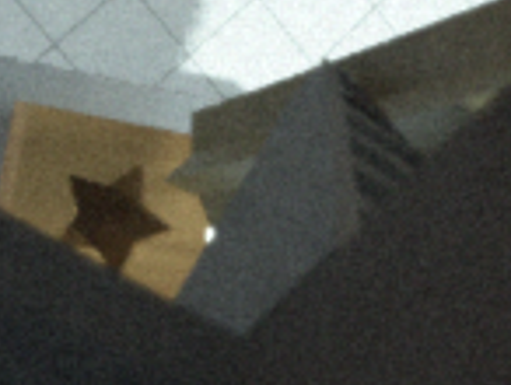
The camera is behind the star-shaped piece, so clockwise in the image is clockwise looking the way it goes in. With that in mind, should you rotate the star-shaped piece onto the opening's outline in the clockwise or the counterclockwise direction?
Rotate it in the counterclockwise direction.
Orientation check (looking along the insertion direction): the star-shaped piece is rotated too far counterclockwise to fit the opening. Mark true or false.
False
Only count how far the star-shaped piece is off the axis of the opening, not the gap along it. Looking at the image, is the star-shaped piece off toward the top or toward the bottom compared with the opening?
It's off toward the top of the image.
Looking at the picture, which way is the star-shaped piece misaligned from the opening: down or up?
Up
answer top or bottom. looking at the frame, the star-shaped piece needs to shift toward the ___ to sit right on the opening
bottom
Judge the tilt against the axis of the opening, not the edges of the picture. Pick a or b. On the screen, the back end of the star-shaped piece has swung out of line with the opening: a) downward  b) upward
b
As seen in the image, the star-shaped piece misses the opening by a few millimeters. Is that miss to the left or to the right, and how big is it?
To the right, 13 mm
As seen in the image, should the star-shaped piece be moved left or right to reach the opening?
Left
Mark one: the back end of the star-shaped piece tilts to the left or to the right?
right
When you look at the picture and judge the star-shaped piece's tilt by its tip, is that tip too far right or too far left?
The tip is too far left.
